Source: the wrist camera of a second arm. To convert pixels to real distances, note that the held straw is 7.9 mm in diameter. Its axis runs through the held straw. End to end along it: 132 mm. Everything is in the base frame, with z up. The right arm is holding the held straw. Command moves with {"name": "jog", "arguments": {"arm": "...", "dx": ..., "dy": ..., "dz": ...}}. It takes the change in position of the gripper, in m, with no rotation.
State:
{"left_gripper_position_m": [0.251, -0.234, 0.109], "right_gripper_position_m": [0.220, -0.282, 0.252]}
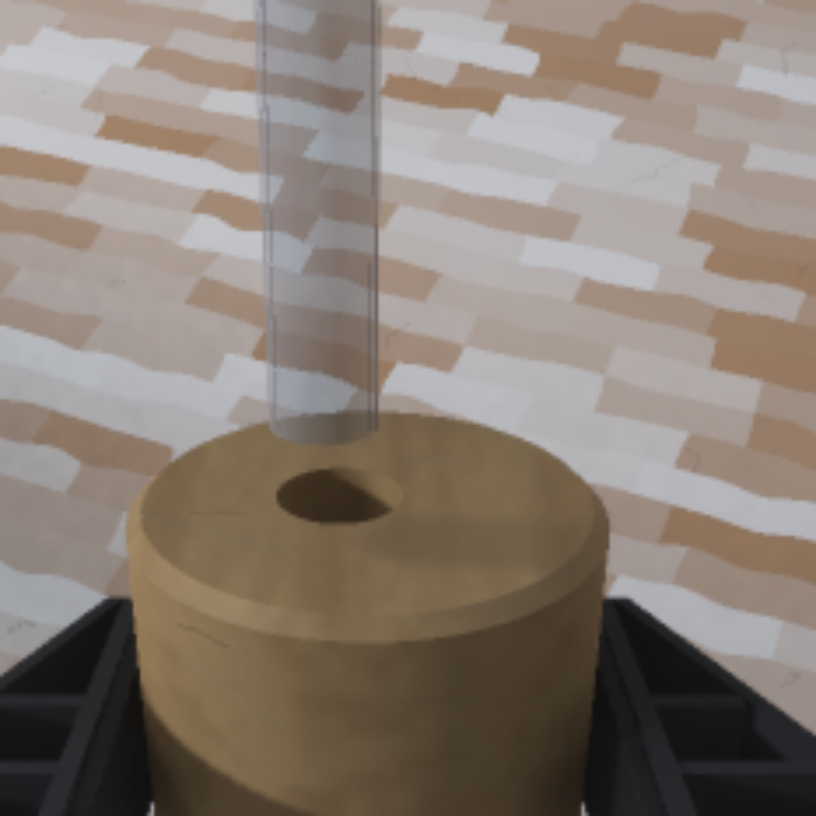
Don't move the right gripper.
{"name": "jog", "arguments": {"arm": "right", "dx": 0.000, "dy": 0.000, "dz": 0.000}}
